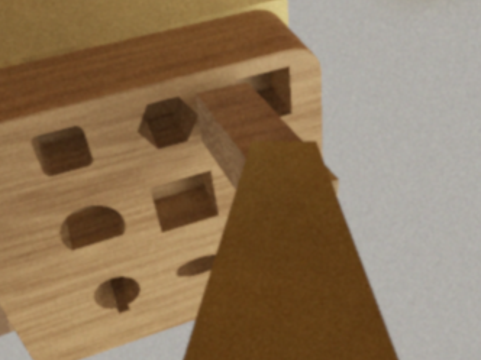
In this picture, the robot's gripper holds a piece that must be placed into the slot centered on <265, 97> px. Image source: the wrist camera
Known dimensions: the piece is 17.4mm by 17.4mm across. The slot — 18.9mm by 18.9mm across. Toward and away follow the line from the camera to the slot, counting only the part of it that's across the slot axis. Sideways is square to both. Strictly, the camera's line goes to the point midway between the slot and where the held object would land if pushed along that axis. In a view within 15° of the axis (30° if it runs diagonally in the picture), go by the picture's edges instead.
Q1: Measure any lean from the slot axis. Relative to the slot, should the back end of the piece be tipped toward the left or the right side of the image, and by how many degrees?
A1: Toward the left side, 4 degrees

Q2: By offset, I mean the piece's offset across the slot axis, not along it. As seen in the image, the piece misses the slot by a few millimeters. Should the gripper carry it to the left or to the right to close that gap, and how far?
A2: To the right, 14 mm

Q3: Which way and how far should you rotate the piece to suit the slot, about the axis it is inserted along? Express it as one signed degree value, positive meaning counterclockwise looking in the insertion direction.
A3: +4°

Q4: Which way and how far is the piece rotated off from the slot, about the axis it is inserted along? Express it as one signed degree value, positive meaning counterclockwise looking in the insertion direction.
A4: -4°

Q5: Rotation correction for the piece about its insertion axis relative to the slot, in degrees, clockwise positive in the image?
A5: -4
